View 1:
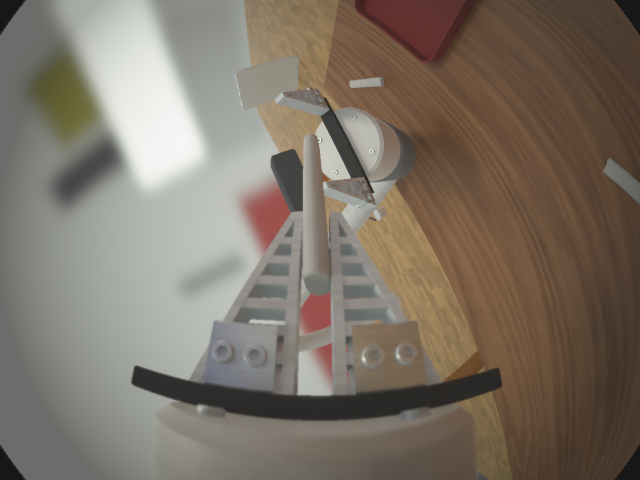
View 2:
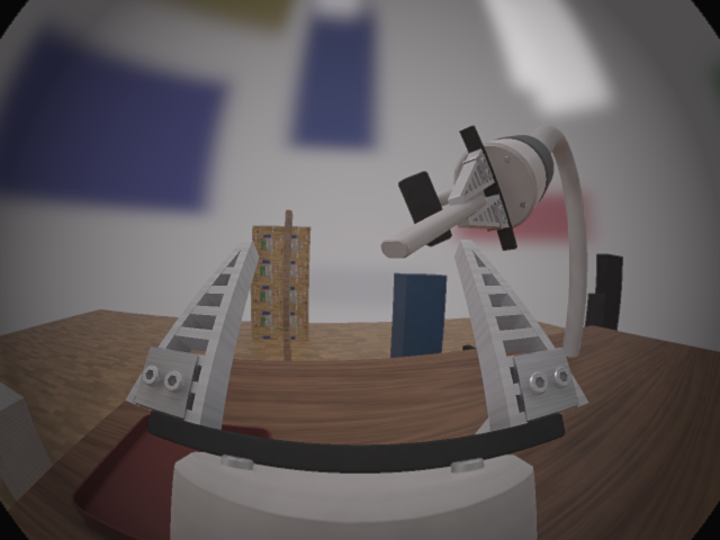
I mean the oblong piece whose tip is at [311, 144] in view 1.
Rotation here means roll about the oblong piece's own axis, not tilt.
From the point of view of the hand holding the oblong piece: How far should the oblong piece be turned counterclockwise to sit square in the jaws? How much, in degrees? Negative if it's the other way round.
-8
